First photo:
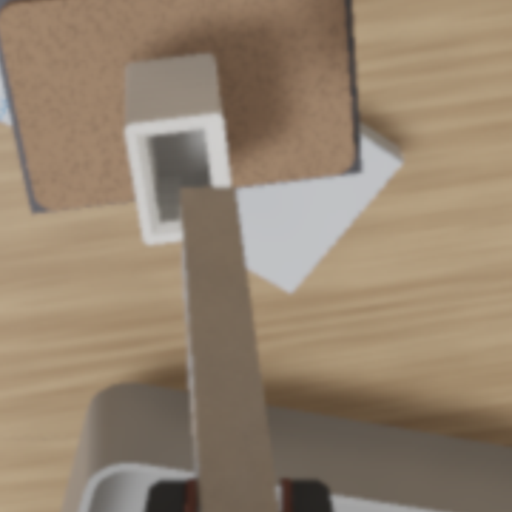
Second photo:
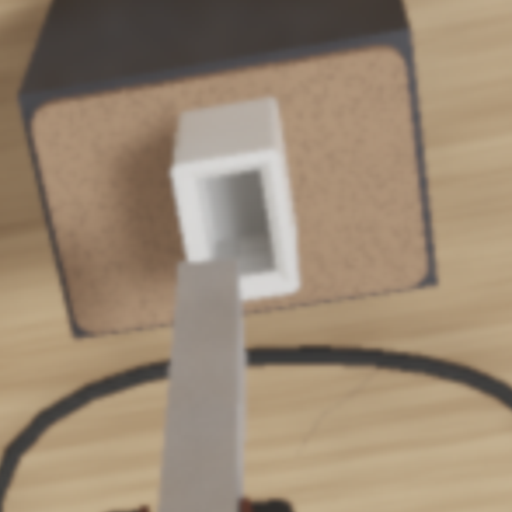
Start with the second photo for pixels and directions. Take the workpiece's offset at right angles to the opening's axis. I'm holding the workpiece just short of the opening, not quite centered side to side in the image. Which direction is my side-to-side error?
Leftward.
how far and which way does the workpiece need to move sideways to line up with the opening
3.4 mm right
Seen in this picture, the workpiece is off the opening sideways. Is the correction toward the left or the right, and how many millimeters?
Toward the right, 3.4 mm
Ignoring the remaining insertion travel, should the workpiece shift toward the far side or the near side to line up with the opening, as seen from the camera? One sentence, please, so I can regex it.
It should shift toward the near side.
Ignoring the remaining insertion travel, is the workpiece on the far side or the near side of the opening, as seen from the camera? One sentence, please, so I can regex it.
It is on the far side.
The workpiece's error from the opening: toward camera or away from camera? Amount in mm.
Away from camera, 3.6 mm.
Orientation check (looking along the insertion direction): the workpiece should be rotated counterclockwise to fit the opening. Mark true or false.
True
